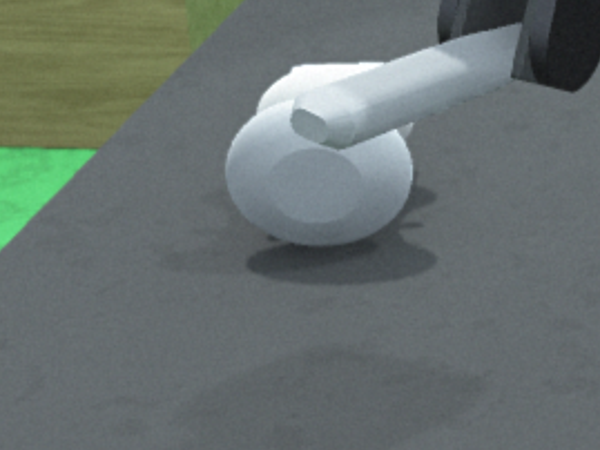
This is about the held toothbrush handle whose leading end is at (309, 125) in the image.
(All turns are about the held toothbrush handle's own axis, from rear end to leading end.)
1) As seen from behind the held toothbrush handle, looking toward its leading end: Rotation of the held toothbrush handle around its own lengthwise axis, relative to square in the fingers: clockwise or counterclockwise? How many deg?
counterclockwise, 9°

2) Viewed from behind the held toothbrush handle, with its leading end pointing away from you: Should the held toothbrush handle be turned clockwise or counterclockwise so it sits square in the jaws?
clockwise
